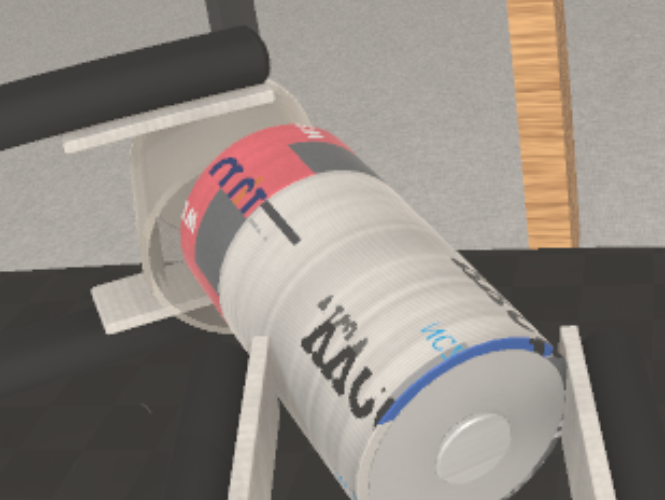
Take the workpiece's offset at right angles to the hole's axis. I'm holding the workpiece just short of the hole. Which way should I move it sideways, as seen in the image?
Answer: Left.
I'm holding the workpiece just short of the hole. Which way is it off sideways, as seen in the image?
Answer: Right.
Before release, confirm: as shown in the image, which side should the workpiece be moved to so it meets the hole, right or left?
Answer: Left
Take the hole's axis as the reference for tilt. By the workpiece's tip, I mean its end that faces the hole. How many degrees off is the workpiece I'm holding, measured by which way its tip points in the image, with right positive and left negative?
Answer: -14.2°
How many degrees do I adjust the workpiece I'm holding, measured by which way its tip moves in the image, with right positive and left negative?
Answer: 14.2°
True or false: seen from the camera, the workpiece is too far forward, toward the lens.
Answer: True
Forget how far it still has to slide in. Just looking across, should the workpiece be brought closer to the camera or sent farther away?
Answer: farther away
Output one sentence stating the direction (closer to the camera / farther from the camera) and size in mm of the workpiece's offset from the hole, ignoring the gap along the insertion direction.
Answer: The workpiece is 7.7 mm closer to the camera.
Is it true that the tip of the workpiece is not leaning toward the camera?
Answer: No
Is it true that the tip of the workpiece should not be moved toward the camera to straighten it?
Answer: Yes
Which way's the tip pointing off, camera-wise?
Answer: Toward the camera.
